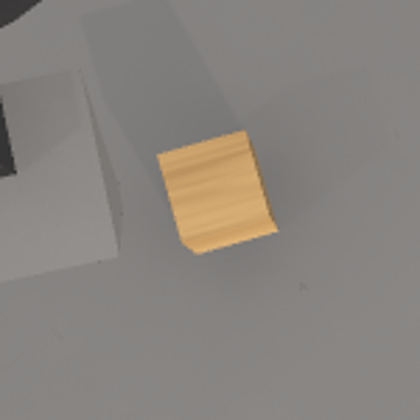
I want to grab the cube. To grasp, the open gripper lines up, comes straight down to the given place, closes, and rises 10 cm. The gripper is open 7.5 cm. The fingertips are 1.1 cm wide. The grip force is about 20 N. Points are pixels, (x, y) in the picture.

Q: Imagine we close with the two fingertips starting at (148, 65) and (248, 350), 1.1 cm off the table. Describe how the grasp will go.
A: It's held firmly, and lifts cleanly.
